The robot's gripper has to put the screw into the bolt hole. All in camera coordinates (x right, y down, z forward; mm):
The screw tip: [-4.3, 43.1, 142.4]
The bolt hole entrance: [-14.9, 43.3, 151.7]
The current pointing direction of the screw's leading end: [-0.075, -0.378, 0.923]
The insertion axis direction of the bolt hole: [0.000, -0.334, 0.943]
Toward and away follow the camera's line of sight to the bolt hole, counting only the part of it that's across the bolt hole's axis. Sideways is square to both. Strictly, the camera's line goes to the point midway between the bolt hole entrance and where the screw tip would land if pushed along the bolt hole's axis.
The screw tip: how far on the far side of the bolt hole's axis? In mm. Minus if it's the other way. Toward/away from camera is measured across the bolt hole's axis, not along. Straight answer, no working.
-4.4

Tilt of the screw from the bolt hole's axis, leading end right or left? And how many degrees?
left, 5°

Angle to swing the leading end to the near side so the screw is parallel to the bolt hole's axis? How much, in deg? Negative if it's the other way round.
-2

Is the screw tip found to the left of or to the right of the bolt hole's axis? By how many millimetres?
right, 10.2 mm
